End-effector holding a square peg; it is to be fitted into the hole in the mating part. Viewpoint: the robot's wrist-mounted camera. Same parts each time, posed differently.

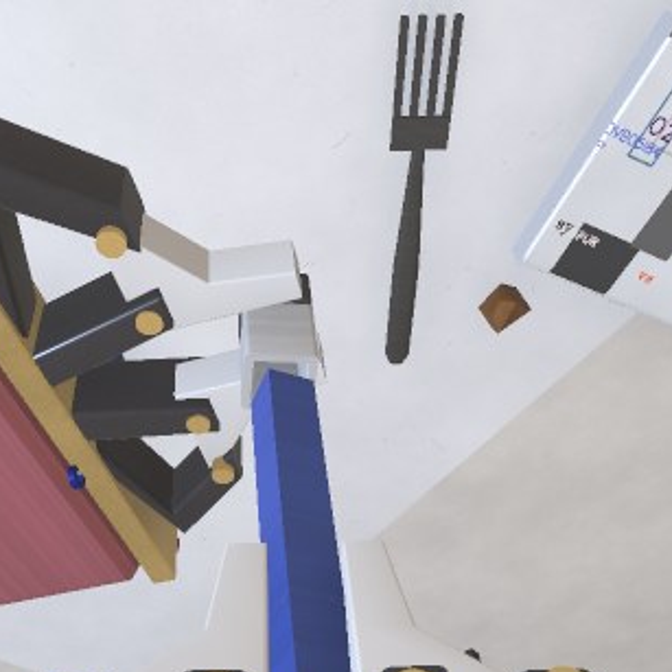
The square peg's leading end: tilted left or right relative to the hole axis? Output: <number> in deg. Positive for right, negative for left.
-1

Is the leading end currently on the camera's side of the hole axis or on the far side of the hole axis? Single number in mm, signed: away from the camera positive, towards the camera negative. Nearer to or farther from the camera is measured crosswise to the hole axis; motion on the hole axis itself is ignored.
-3.9

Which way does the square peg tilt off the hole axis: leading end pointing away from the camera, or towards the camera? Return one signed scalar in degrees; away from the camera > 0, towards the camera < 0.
0

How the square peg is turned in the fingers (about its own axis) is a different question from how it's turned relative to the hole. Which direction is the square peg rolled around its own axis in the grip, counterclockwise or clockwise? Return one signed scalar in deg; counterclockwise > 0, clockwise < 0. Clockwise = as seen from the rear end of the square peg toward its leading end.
-23

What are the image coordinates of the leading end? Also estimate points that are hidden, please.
(281,389)

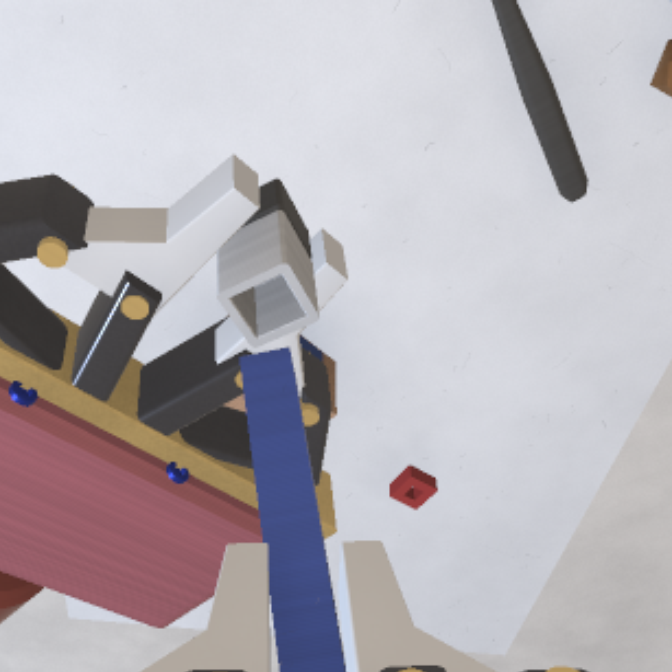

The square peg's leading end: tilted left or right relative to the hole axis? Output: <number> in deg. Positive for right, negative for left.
-4

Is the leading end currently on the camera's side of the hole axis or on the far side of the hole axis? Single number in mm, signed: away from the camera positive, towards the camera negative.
5.0

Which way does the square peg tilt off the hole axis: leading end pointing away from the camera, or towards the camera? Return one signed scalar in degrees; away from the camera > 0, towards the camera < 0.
-7

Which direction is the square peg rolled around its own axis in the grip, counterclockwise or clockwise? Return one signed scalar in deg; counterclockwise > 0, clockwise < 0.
9

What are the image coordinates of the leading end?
(268,366)

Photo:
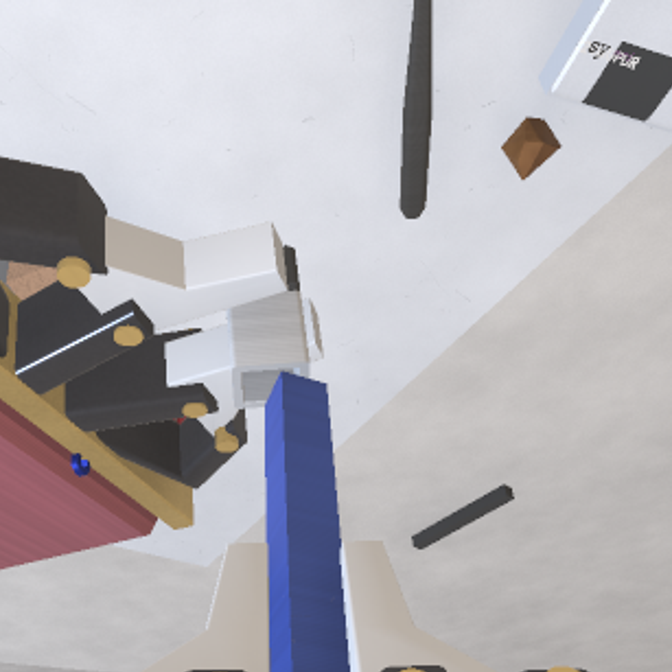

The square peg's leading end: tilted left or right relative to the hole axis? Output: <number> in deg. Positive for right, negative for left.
3

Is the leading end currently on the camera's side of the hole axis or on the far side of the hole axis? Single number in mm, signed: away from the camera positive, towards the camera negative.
0.4

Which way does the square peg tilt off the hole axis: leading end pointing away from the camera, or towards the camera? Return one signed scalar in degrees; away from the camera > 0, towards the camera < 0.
16

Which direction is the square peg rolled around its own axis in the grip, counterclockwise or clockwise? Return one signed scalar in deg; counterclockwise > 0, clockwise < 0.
-21

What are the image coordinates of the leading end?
(295,392)

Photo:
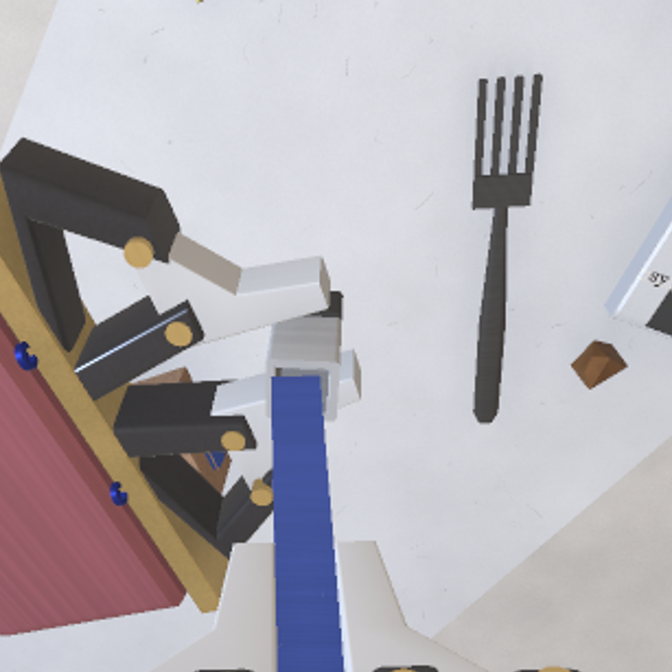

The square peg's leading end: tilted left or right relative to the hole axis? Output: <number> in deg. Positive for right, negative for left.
-6

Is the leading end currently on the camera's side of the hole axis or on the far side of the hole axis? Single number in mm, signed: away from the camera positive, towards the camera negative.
-3.5

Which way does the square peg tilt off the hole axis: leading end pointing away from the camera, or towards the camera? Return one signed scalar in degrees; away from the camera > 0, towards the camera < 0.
-5

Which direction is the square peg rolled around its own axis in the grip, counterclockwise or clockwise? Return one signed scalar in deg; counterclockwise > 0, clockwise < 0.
0

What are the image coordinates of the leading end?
(295,392)

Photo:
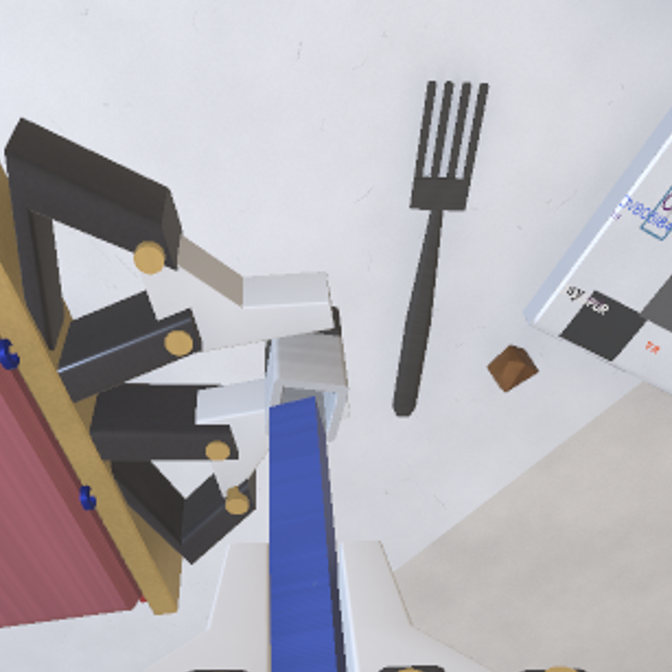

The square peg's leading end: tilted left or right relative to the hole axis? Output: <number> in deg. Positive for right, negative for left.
0

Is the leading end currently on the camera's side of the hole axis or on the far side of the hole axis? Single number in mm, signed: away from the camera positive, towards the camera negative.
0.2

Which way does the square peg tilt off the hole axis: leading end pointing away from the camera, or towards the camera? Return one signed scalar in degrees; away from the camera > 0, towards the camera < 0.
6

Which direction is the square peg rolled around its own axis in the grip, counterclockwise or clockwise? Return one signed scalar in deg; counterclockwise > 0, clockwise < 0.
15

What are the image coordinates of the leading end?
(297,419)

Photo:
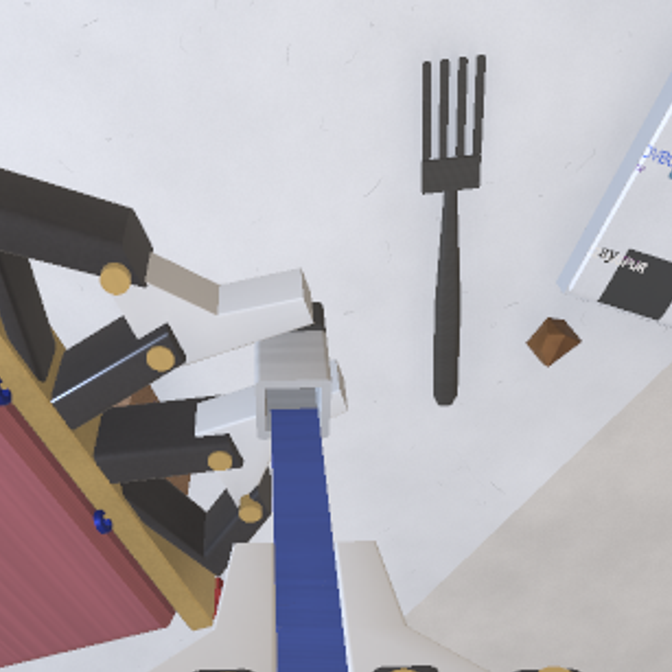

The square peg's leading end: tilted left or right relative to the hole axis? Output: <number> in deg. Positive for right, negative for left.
0

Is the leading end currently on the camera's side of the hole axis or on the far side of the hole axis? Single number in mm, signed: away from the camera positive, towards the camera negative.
3.0

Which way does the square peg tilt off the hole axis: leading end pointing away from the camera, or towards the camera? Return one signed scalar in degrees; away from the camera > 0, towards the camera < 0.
8

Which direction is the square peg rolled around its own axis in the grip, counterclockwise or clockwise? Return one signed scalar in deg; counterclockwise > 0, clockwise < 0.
0

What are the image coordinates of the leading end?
(294,427)
